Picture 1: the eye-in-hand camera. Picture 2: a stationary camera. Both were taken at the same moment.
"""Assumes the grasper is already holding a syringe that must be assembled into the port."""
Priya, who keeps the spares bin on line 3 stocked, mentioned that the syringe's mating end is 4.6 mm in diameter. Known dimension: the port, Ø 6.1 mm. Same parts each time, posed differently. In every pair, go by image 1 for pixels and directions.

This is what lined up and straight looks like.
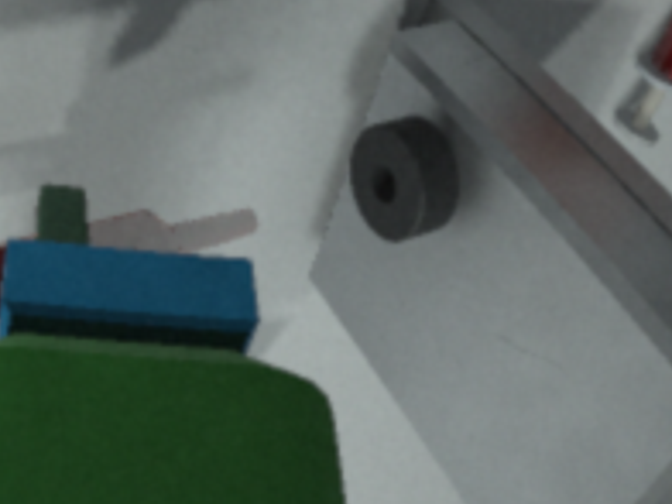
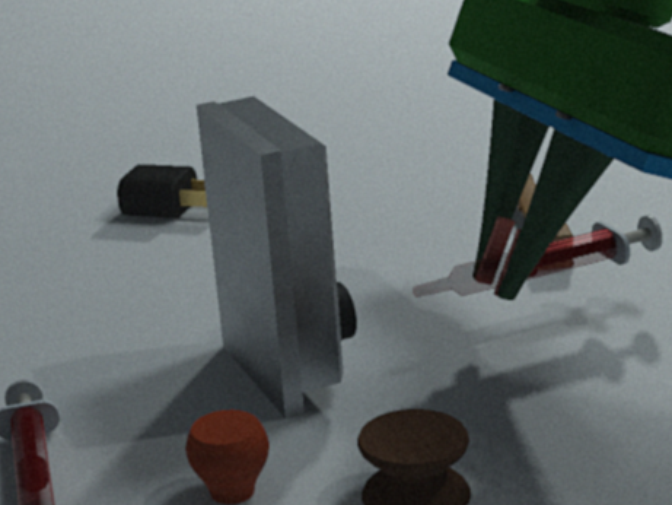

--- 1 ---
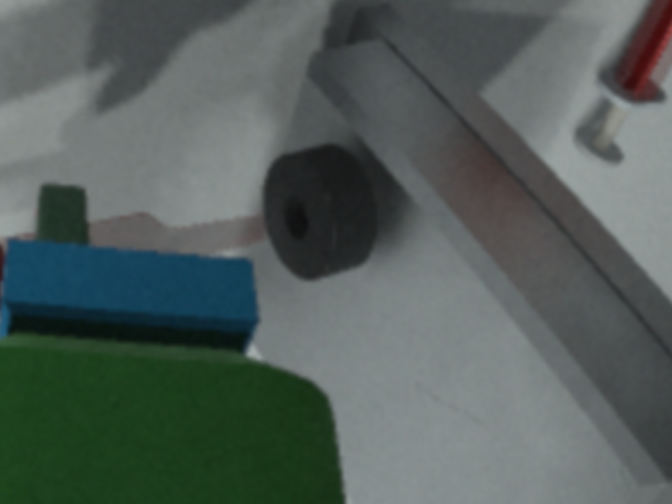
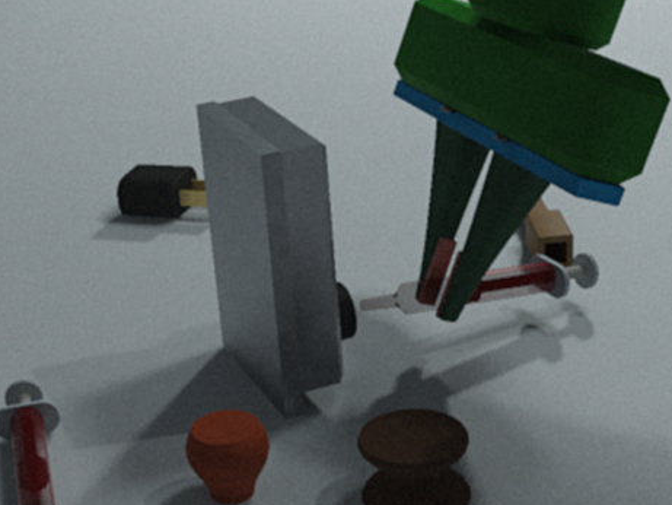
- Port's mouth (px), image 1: (295, 218)

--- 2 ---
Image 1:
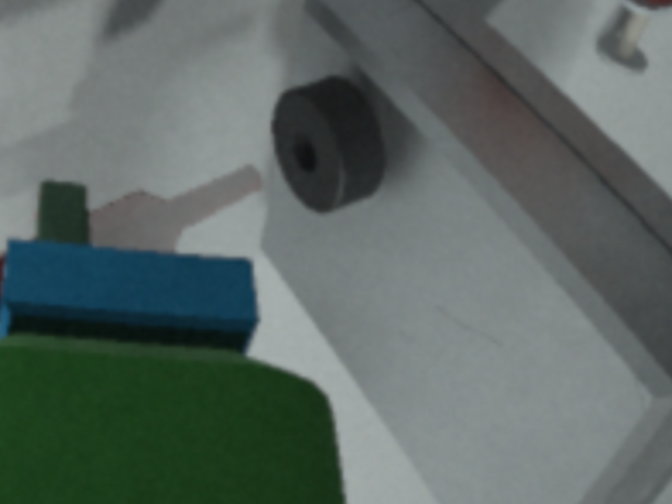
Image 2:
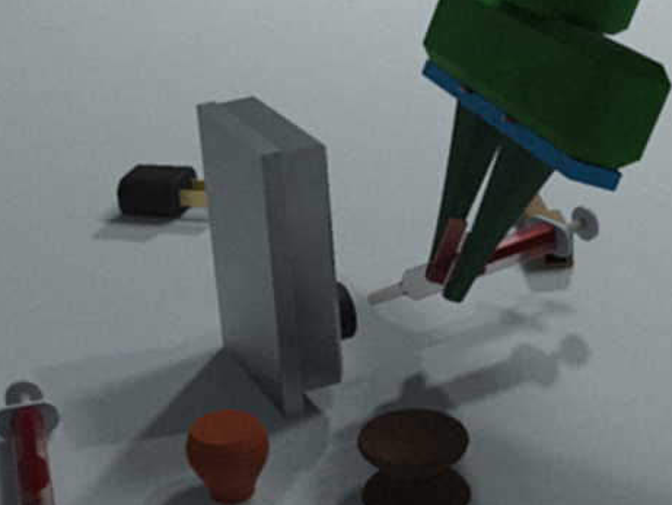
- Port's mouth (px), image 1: (304, 152)

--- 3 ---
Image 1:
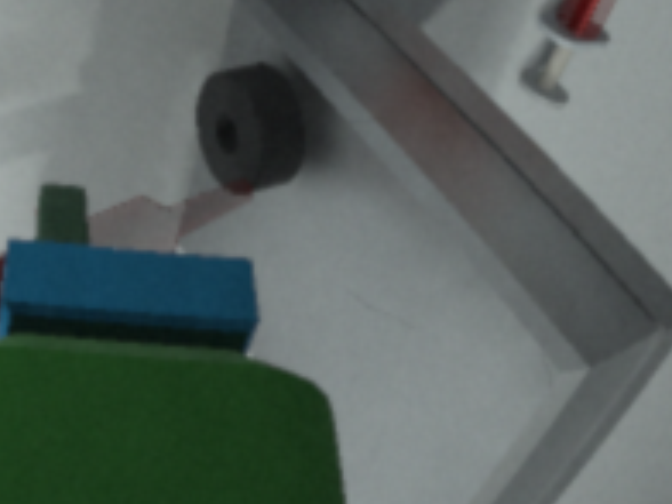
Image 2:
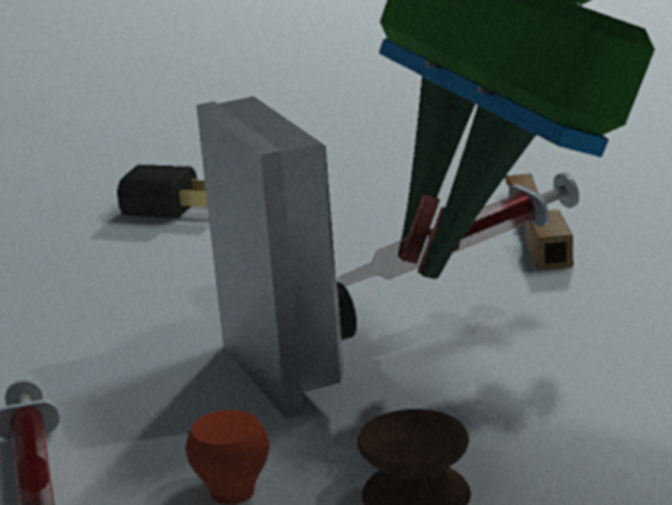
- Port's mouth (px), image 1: (226, 134)
